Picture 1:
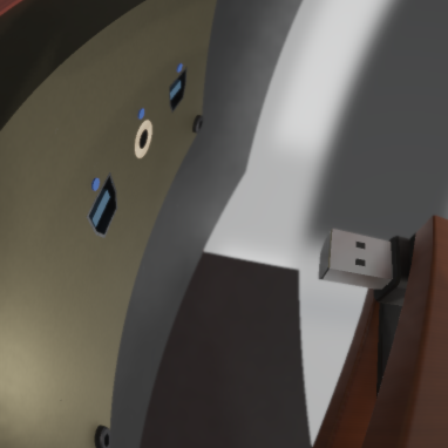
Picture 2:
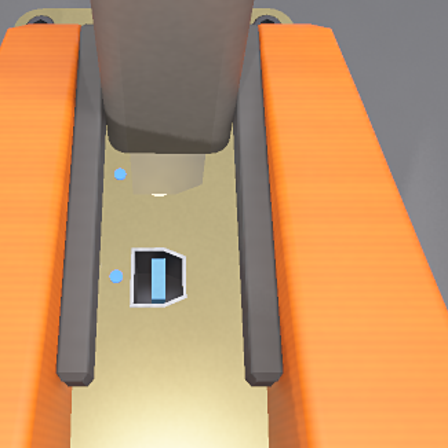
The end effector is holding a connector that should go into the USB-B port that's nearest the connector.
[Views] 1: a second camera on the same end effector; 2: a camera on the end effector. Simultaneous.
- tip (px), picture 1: (323,257)
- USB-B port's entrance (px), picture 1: (104,208)
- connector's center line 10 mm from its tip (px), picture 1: (374,267)
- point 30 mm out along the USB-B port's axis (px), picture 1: (257,239)
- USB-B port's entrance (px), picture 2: (158,276)
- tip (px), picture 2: (167,161)
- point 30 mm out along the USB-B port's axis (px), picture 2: (155,204)
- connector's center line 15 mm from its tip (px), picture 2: (169,89)
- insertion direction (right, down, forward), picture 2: [0.00, 0.54, 0.84]
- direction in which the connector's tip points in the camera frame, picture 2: [-0.01, 0.55, 0.84]
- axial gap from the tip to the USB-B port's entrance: 42.3 mm
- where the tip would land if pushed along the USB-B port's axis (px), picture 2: (168,276)
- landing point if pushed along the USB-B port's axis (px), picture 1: (107,213)

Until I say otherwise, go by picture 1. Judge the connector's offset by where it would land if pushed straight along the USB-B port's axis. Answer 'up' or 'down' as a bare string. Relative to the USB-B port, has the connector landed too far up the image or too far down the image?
down

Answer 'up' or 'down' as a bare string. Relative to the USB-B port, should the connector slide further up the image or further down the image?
up

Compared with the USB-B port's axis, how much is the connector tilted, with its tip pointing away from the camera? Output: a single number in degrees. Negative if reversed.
-1

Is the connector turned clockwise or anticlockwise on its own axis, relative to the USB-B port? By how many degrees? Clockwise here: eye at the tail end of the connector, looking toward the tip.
0°

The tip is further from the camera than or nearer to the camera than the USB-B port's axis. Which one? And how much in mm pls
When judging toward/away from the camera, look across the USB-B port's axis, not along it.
1.4 mm further
